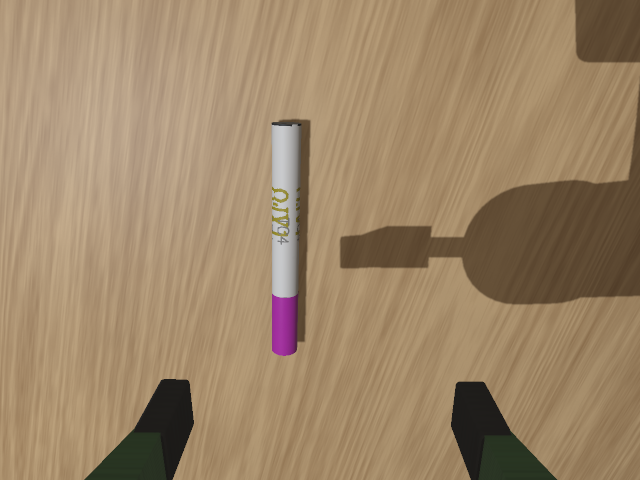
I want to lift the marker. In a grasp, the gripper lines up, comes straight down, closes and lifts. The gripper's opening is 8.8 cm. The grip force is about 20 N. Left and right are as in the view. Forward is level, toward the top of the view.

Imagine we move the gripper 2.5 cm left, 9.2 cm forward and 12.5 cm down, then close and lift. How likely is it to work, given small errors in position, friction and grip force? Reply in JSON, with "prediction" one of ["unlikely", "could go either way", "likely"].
{"prediction": "could go either way"}

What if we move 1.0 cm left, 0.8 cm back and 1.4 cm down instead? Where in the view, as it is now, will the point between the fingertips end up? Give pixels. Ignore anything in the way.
[295, 395]

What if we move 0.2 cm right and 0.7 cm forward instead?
[329, 386]

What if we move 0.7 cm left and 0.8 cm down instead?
[302, 388]

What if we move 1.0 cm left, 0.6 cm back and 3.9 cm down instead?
[298, 354]

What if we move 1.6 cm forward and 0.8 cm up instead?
[322, 377]

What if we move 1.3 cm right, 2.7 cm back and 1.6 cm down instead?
[356, 434]
